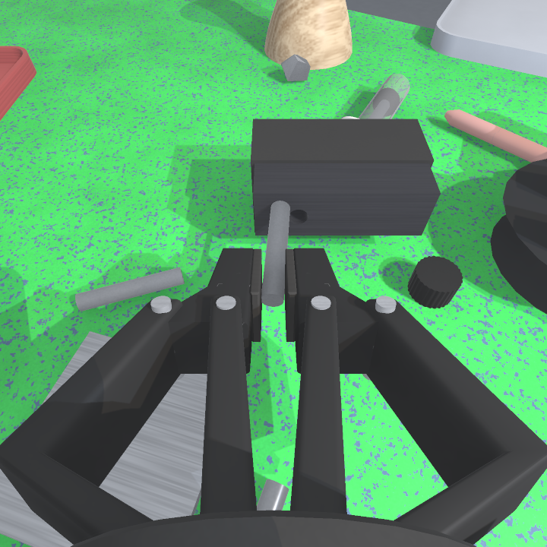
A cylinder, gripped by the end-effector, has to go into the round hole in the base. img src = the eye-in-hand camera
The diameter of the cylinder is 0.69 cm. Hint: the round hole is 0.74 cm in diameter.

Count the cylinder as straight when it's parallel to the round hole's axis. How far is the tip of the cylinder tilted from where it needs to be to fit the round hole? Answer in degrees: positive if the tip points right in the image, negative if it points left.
+4°
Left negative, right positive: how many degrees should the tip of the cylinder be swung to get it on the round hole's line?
-4°
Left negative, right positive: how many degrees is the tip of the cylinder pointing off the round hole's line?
4°
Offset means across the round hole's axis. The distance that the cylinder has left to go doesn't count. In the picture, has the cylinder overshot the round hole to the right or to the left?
It has overshot to the left.
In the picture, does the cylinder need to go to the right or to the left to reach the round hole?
It needs to go to the right.
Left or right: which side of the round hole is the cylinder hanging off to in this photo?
left
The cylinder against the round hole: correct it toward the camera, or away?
away
